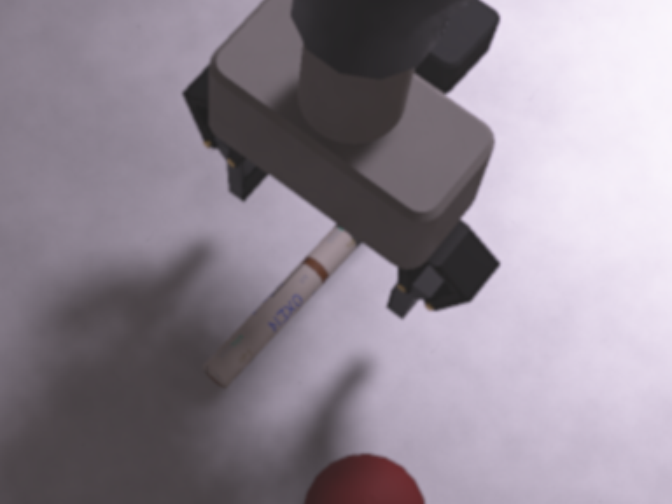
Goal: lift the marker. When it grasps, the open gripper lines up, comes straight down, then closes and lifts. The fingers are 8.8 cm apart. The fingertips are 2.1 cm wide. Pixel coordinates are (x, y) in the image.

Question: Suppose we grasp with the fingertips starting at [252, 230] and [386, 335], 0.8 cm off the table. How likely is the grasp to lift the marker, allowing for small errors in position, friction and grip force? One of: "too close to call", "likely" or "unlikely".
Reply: likely
